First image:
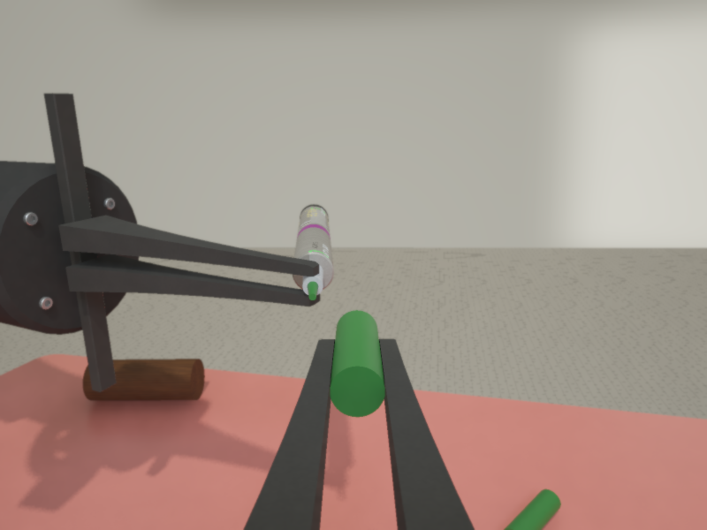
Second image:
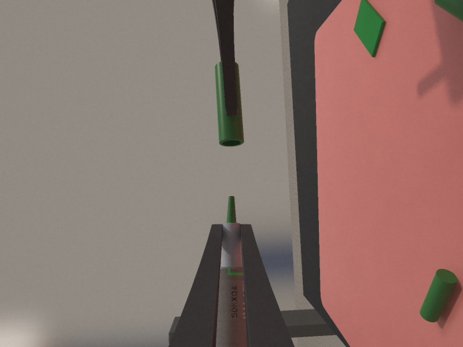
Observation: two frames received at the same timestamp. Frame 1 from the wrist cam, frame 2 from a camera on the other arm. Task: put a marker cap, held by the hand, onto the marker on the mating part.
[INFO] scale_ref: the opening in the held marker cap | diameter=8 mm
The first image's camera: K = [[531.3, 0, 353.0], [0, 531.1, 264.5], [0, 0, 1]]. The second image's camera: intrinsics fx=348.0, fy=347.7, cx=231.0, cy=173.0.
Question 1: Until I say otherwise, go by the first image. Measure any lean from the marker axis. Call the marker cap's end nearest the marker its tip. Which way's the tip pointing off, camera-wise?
Away from the camera.

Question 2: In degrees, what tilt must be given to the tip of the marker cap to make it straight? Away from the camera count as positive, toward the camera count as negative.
-3.8°

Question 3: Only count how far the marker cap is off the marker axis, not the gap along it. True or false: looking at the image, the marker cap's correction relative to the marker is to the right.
False

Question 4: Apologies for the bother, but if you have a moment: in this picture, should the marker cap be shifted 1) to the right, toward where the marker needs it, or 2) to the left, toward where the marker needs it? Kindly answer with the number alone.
2

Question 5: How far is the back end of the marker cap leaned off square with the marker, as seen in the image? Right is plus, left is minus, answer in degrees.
-3.8°
